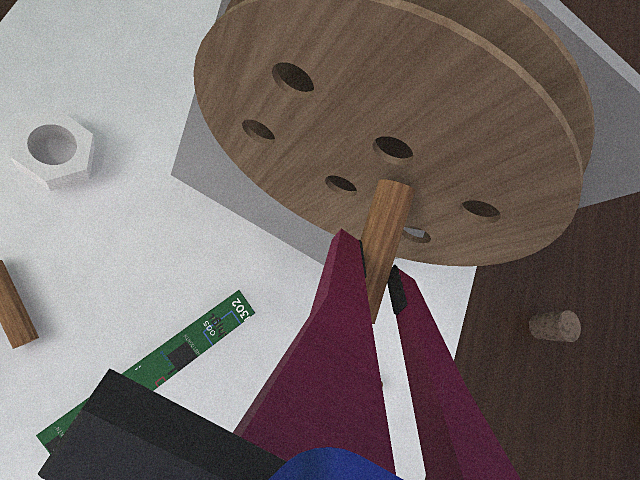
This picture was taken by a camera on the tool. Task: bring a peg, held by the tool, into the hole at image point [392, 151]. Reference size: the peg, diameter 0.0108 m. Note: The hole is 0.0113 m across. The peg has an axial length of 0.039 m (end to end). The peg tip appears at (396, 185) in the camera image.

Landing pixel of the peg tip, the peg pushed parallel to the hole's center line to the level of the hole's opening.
(398, 180)
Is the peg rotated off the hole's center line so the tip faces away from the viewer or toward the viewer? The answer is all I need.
Toward
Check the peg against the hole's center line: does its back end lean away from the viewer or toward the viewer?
Away
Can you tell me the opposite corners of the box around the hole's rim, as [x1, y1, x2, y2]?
[372, 136, 413, 164]
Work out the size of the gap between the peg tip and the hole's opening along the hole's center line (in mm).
2 mm
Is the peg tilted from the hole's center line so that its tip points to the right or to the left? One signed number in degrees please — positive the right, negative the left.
-6.4
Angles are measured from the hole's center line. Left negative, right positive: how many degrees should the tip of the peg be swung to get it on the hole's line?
6.4°
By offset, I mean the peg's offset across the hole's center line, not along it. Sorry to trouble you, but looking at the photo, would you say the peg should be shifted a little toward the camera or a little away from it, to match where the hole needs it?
toward
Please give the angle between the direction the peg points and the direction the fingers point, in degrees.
63.1 degrees
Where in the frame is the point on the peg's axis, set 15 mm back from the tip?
(381, 235)
